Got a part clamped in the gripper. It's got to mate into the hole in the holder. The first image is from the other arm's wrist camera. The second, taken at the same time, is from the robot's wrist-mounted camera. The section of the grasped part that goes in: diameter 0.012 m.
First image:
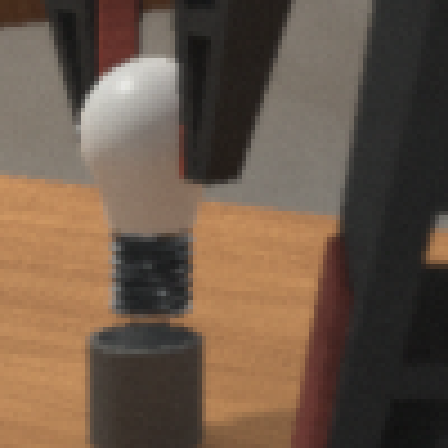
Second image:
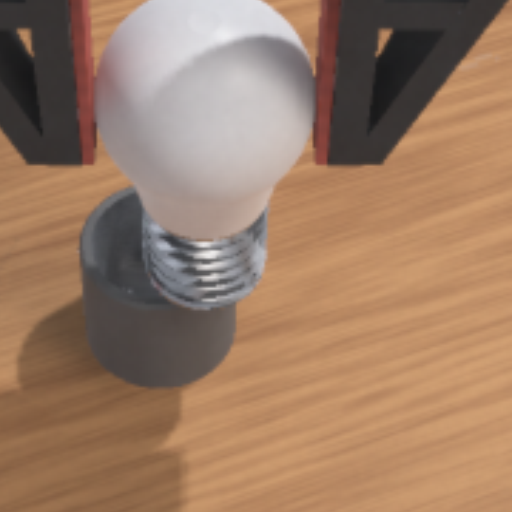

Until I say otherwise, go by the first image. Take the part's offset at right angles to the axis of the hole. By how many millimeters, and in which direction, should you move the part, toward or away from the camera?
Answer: 6.0 mm toward the camera
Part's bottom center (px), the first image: [151, 310]
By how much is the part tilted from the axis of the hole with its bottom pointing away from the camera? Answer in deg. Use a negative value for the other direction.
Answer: 0
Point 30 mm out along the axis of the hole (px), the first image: [143, 113]
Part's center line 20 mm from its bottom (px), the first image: [151, 166]
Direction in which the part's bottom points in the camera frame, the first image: [0.03, 0.93, 0.37]
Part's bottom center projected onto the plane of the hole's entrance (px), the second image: [204, 275]
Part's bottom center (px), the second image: [204, 263]
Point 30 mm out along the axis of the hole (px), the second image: [152, 36]
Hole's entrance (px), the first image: [144, 336]
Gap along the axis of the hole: 2.0 mm
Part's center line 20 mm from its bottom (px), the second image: [204, 131]
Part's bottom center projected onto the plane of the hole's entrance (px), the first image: [151, 325]
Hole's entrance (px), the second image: [158, 242]
